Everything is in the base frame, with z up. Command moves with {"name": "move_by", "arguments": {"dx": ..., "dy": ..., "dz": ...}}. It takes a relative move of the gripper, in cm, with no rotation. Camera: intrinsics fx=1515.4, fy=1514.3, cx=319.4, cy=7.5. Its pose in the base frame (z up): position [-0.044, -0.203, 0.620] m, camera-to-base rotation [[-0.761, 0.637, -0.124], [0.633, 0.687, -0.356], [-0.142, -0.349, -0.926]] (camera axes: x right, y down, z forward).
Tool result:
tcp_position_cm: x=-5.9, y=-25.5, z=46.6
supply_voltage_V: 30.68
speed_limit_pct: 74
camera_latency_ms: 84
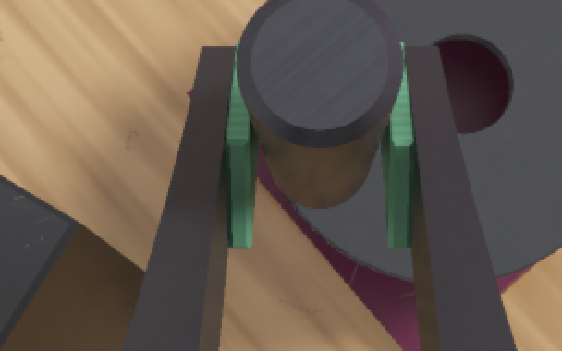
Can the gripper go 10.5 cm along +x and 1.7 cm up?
{"name": "move_by", "arguments": {"dx": 10.5, "dy": 0.0, "dz": 1.7}}
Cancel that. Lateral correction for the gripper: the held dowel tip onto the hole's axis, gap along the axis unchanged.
{"name": "move_by", "arguments": {"dx": -2.5, "dy": 0.4, "dz": -0.1}}
